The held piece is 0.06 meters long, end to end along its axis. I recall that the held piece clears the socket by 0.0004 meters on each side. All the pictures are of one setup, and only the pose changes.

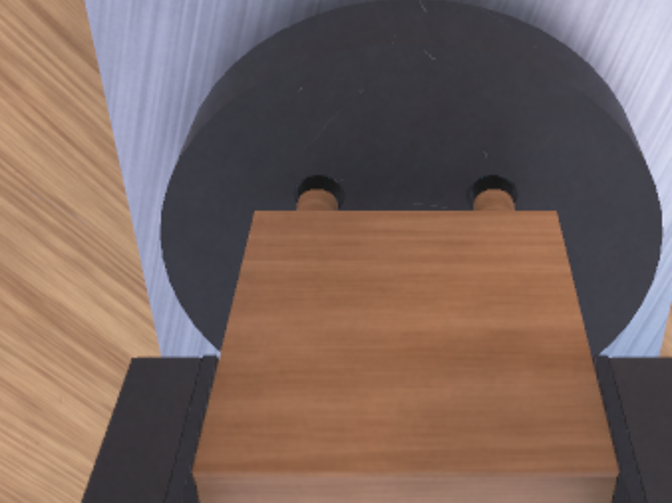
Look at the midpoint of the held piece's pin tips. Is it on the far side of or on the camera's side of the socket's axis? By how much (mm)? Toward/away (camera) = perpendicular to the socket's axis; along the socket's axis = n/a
0.0 mm

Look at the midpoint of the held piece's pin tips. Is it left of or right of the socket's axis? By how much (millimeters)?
0.0 mm

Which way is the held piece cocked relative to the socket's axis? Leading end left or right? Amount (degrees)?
0 degrees

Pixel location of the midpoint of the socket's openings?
(405, 195)

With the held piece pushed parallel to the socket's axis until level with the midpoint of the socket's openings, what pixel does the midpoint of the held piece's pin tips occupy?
(405, 195)

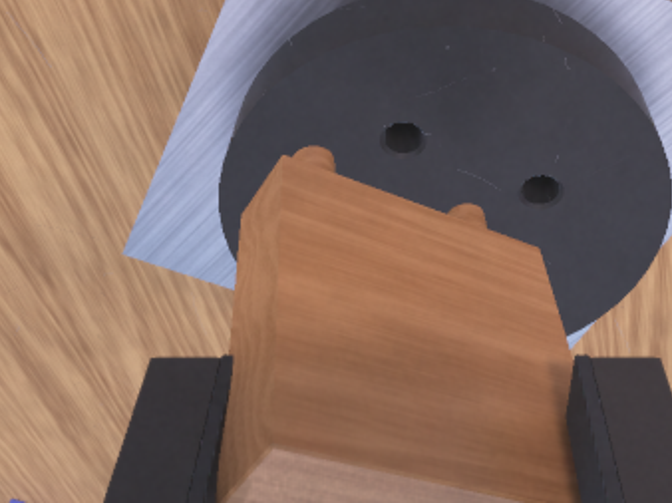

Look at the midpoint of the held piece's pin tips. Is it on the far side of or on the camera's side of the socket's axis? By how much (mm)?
11.7 mm to the camera's side

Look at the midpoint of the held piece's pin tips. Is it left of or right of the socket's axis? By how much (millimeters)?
17.1 mm left

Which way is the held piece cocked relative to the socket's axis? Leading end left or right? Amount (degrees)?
6 degrees left

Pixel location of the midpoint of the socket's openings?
(473, 166)

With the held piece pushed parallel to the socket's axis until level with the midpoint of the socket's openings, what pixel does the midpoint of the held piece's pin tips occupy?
(394, 127)

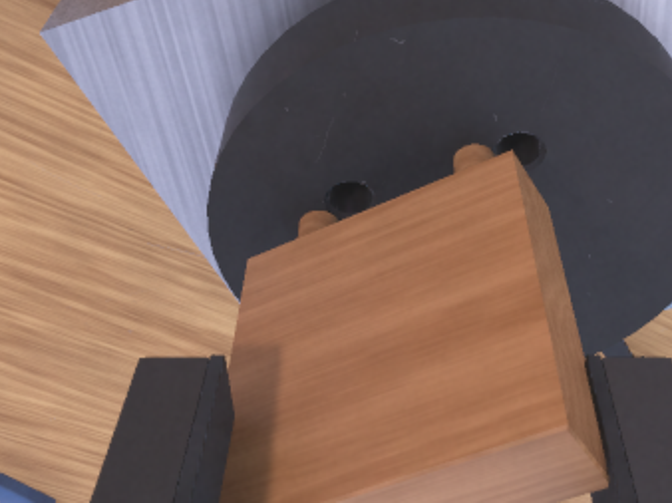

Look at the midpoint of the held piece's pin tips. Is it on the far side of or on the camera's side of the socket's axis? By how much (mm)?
3.0 mm to the far side

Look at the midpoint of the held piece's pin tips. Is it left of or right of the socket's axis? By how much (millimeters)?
7.7 mm left

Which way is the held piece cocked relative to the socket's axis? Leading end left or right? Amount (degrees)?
0 degrees

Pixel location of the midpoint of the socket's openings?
(433, 177)

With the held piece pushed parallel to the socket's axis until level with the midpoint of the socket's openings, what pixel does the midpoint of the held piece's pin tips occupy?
(394, 190)

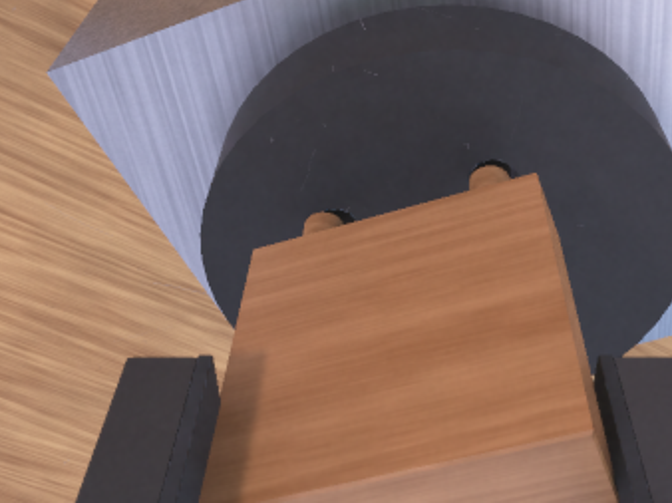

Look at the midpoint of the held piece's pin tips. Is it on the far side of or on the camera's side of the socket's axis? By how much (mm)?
4.2 mm to the camera's side

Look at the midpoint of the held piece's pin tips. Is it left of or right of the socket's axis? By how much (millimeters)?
1.4 mm left

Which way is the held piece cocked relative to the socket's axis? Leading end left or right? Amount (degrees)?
0 degrees

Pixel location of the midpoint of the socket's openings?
(412, 204)

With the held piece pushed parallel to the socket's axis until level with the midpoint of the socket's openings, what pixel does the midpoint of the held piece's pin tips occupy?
(405, 188)

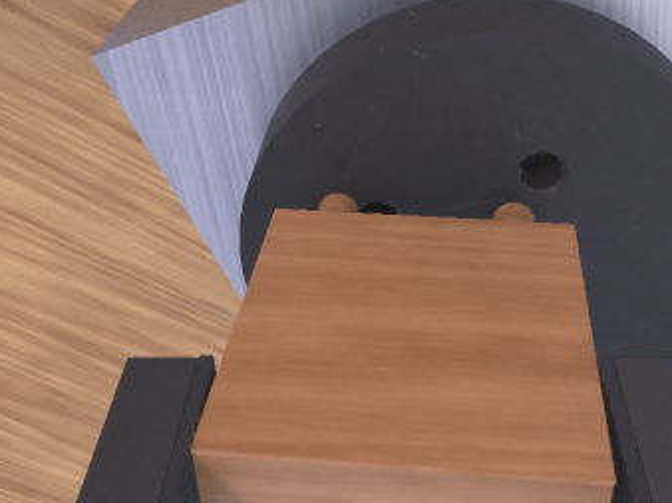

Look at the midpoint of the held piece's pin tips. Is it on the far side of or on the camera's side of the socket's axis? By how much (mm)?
2.3 mm to the far side

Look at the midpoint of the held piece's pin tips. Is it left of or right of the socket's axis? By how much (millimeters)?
6.6 mm left

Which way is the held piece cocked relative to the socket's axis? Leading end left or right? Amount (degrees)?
3 degrees right

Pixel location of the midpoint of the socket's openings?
(458, 198)

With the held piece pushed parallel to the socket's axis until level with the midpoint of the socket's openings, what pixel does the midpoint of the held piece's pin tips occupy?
(425, 208)

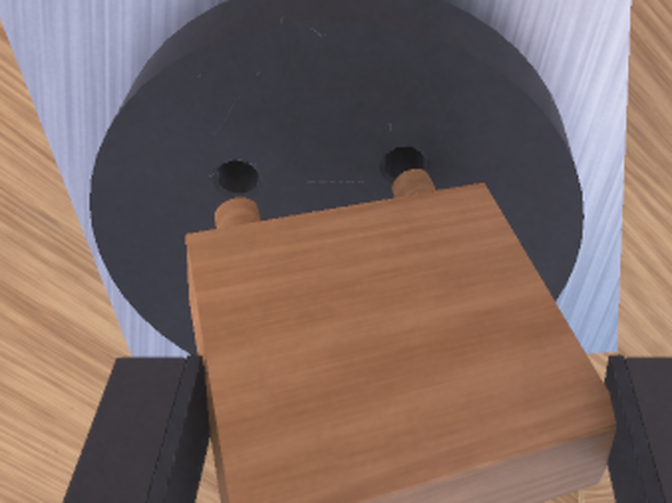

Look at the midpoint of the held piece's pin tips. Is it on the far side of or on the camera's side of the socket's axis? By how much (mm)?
2.2 mm to the camera's side

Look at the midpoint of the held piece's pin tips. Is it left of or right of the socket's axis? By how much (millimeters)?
1.7 mm right

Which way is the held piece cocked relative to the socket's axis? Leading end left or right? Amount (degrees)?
20 degrees left

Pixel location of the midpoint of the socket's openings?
(320, 173)

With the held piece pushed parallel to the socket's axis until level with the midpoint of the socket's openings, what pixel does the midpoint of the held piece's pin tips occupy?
(330, 165)
